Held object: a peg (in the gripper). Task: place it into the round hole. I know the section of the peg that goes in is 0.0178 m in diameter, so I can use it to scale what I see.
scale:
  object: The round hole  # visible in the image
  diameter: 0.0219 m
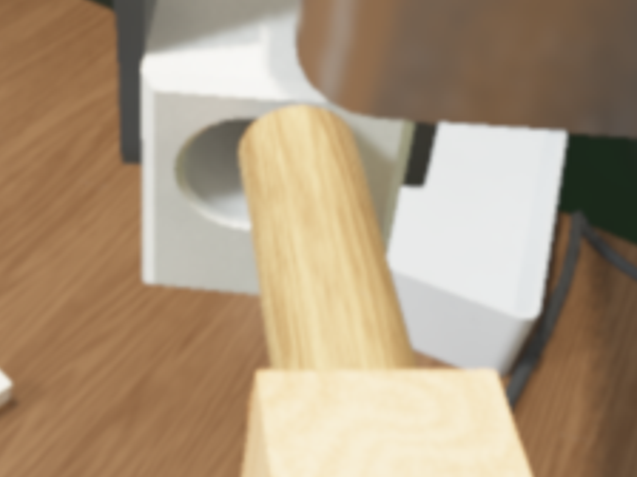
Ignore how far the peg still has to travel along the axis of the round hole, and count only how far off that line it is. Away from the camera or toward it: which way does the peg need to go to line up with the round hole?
away
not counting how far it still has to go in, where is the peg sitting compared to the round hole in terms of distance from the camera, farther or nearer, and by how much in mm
nearer, 7.6 mm
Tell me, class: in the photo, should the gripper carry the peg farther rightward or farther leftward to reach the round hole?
It should carry it farther leftward.
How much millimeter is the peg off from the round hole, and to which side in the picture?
7.1 mm to the right
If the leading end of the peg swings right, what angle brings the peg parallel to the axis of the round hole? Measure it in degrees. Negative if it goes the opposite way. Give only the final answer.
9
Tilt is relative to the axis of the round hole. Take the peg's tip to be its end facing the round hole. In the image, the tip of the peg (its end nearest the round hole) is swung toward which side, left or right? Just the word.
left
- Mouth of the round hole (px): (249, 175)
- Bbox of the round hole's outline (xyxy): [182, 123, 318, 223]
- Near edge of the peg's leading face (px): (300, 105)
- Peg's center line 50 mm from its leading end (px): (356, 430)
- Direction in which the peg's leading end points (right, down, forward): [0.01, -0.64, 0.77]
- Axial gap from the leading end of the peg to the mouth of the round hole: 1.5 mm
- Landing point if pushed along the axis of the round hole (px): (297, 142)
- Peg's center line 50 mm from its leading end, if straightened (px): (288, 424)
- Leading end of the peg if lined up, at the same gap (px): (248, 181)
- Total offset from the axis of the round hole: 10.4 mm
